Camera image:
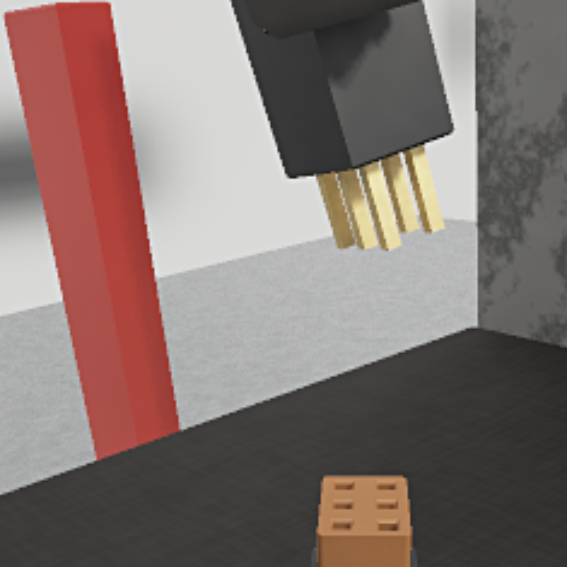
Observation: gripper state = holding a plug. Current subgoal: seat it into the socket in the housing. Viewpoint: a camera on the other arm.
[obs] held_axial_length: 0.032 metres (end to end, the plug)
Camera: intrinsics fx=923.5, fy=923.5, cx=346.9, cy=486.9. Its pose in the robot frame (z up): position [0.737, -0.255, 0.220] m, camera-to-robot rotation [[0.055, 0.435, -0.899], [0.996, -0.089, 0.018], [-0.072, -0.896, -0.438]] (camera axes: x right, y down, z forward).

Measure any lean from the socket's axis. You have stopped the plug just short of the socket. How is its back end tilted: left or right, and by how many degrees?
Left, 17°

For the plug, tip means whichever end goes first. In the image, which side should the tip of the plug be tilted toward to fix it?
Left

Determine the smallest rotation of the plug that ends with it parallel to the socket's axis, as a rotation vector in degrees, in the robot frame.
[-17, 3, 0]

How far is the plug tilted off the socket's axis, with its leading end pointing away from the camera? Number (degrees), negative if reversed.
-1

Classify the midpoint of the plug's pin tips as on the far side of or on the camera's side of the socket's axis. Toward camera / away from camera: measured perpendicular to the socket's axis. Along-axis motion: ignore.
Far side

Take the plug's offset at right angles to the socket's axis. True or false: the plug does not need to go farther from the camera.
True

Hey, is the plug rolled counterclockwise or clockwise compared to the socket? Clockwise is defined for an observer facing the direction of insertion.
Counterclockwise

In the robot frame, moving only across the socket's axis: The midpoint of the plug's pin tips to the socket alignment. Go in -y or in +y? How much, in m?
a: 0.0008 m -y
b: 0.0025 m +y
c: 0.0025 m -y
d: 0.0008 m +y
c

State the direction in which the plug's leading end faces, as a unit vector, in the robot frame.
[0.05, 0.22, -0.97]

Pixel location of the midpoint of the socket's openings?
[364, 504]

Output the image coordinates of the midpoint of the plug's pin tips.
[389, 238]

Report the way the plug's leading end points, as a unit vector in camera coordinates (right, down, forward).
[0.29, 0.88, 0.38]

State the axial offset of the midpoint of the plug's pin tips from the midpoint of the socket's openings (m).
0.0294

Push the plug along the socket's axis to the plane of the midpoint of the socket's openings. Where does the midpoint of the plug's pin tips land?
[384, 495]

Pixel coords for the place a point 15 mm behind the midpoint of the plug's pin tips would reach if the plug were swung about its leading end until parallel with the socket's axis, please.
[392, 79]

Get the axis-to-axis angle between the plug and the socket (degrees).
17
